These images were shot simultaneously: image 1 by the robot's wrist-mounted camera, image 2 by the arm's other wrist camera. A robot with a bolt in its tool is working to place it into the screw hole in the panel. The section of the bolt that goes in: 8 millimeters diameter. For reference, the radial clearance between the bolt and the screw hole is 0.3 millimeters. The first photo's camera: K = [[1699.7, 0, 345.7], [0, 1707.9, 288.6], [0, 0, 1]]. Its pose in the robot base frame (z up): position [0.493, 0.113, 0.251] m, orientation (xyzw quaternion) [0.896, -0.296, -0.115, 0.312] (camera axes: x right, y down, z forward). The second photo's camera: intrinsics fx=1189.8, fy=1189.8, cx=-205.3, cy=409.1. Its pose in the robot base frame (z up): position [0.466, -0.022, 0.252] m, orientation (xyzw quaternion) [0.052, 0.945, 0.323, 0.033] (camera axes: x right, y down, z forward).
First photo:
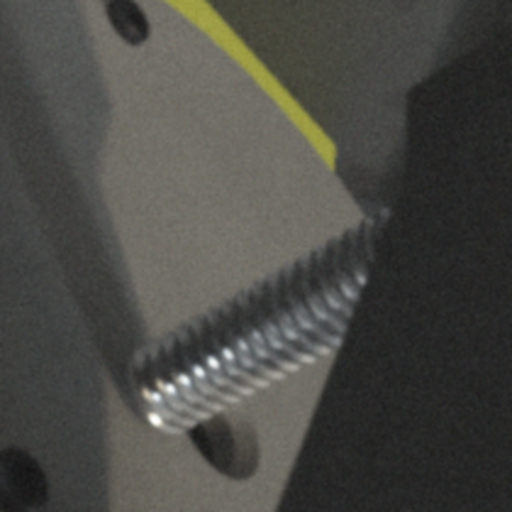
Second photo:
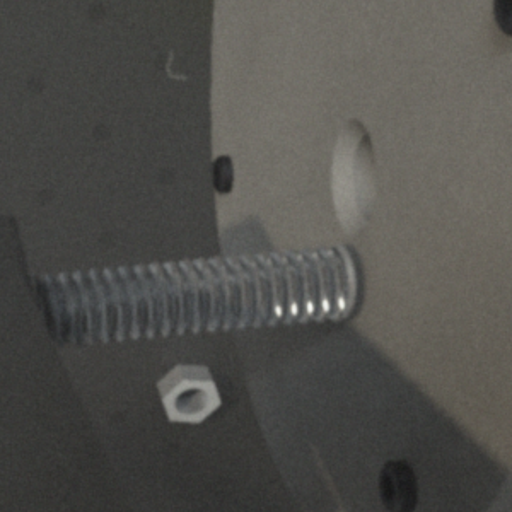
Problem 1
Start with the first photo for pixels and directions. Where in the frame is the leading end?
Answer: [156, 392]

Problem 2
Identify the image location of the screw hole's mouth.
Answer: [217, 419]

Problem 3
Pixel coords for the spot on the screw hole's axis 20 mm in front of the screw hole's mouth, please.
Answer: [401, 316]

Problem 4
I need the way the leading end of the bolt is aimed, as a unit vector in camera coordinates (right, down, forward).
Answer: [-0.80, 0.44, 0.41]

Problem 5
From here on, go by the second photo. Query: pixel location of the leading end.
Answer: [342, 281]

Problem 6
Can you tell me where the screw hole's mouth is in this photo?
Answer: [352, 178]

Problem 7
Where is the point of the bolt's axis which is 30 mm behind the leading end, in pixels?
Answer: [44, 311]

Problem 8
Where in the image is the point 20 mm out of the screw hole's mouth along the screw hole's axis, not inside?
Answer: [150, 197]

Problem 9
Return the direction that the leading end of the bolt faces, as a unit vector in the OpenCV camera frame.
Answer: [0.99, -0.09, -0.07]

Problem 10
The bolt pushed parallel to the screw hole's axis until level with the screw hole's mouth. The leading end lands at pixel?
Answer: [356, 280]

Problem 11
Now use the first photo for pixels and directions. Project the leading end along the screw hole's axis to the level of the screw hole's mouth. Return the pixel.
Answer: [144, 399]

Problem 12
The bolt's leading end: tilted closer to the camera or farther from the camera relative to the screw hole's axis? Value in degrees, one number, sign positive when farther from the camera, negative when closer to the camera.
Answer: 1

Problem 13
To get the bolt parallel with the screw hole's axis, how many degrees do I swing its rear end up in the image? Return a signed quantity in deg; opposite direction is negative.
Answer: 1

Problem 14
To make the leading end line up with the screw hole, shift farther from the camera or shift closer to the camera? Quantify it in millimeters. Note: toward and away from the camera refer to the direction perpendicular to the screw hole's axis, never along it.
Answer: Farther, 9 mm
